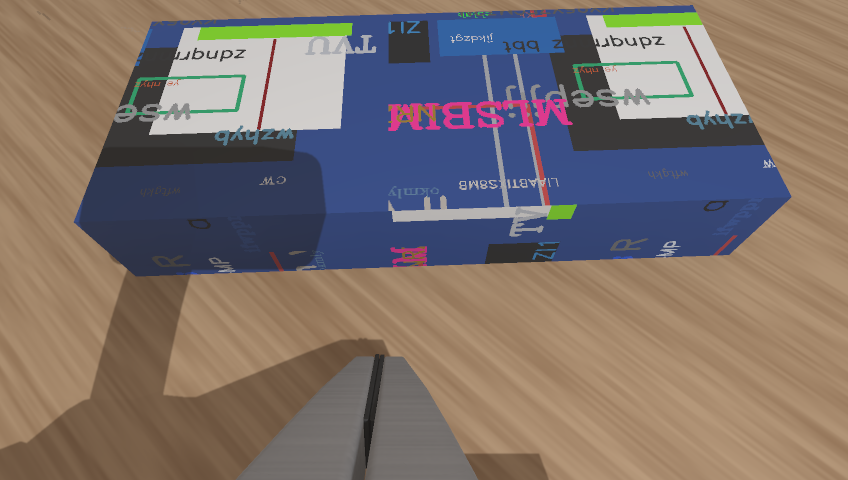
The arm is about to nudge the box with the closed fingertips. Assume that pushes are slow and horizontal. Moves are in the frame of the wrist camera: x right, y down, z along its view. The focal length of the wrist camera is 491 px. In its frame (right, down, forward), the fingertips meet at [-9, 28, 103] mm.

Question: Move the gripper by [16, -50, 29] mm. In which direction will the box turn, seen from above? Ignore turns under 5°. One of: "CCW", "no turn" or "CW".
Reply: CCW
